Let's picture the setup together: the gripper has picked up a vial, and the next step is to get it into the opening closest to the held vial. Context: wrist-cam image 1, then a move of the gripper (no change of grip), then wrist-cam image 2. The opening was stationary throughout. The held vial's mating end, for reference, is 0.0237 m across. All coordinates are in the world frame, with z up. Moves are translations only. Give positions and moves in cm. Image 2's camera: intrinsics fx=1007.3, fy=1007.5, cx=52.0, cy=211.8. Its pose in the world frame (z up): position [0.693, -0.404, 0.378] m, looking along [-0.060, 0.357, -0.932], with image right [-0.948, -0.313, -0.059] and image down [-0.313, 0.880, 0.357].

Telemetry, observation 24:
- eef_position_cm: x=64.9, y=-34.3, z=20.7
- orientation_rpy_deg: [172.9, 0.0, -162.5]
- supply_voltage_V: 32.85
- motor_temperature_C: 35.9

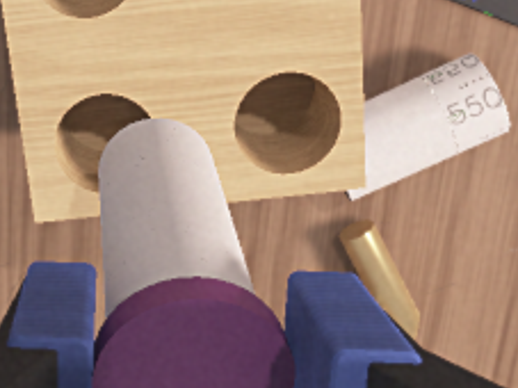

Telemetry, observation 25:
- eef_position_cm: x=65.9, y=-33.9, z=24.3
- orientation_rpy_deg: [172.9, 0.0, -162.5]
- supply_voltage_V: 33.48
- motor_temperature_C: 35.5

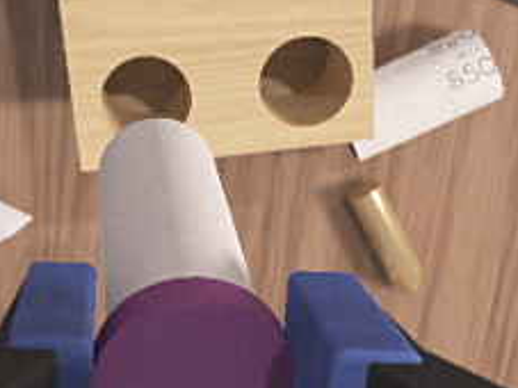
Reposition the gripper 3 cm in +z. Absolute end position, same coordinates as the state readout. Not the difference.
x=65.9, y=-33.9, z=27.3
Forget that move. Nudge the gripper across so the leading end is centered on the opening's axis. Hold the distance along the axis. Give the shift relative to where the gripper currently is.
x=-0.1, y=0.2, z=0.0
